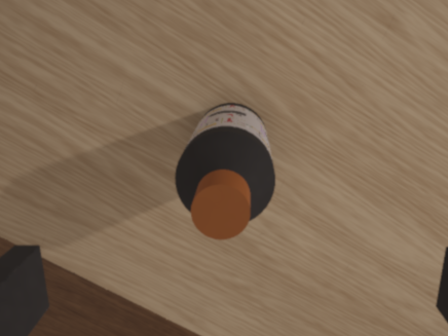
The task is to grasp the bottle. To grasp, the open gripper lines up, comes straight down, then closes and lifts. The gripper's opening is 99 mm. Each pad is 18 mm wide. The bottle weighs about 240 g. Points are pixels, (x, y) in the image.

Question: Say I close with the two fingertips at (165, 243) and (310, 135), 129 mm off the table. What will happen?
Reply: It's held firmly, and lifts cleanly.
